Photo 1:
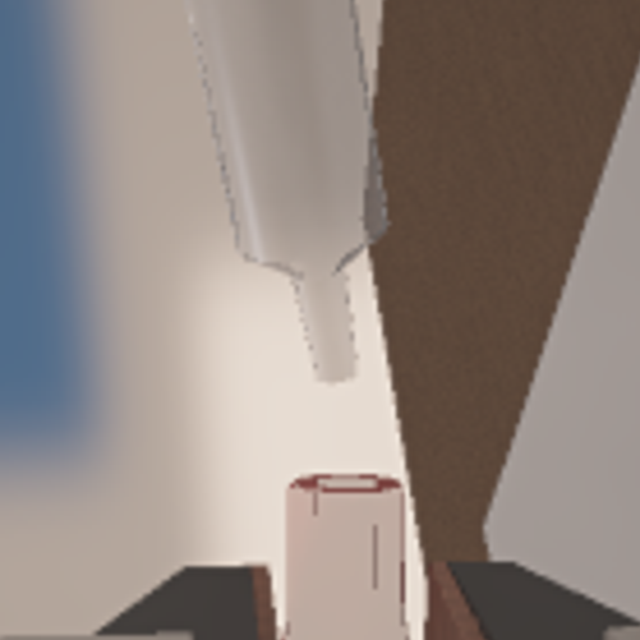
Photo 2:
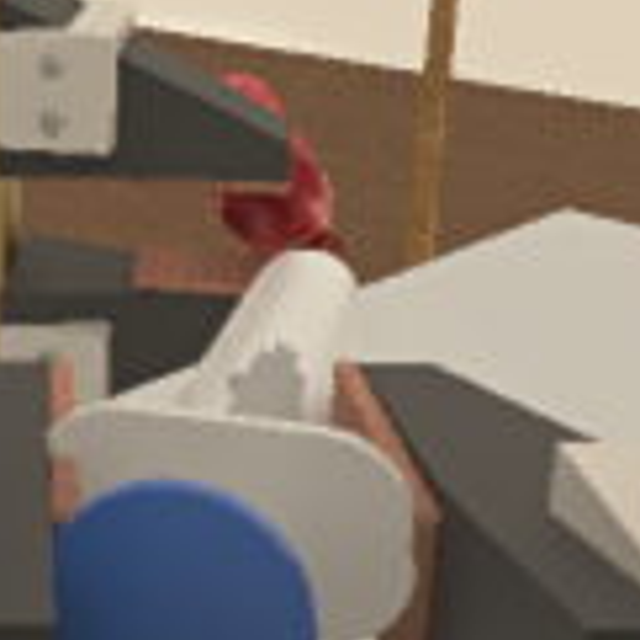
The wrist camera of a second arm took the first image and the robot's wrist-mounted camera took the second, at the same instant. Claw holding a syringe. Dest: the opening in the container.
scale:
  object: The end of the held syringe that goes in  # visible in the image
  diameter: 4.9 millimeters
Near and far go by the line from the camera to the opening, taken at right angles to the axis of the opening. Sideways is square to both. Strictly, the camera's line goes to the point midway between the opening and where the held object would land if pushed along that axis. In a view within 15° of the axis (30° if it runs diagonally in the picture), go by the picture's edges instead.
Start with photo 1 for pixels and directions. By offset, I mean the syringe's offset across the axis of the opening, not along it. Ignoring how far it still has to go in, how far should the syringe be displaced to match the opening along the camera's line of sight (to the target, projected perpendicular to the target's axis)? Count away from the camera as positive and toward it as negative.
+1.2 mm
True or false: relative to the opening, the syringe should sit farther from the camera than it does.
True
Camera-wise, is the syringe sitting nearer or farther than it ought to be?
nearer
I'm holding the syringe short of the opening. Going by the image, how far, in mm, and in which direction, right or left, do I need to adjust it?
1.0 mm, right
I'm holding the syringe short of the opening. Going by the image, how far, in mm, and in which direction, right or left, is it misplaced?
1.0 mm, left
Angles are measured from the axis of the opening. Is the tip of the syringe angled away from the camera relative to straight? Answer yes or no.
yes
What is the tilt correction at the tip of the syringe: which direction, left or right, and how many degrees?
Left, 9°
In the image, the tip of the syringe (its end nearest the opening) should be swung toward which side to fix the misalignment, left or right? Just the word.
left
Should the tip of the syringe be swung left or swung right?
It should be swung left.
